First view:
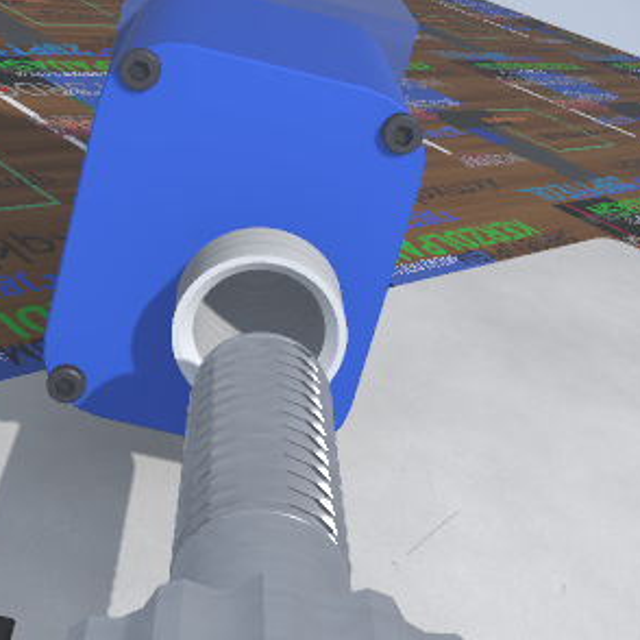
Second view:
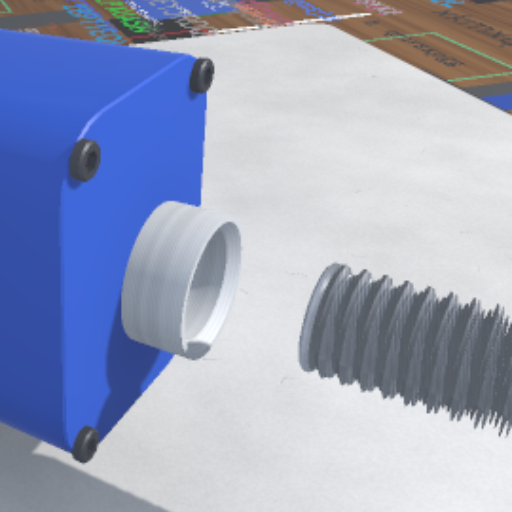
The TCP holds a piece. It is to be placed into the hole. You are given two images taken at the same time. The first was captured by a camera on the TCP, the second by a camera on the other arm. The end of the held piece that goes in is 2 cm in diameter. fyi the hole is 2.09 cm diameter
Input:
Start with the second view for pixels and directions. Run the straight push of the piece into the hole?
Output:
Yes. It's lined up and straight, so slide it straight in.
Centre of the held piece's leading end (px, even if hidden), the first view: (260, 392)
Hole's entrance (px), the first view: (259, 336)
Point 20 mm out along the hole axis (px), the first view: (260, 401)
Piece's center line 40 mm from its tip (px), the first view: (260, 574)
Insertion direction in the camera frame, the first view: [0.00, -0.28, 0.96]
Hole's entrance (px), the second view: (214, 288)
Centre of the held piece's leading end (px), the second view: (317, 316)
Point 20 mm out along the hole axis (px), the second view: (328, 321)
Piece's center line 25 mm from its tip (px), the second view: (486, 366)
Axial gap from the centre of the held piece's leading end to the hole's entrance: 18.2 mm
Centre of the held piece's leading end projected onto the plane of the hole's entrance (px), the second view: (214, 286)
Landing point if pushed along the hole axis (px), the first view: (259, 334)
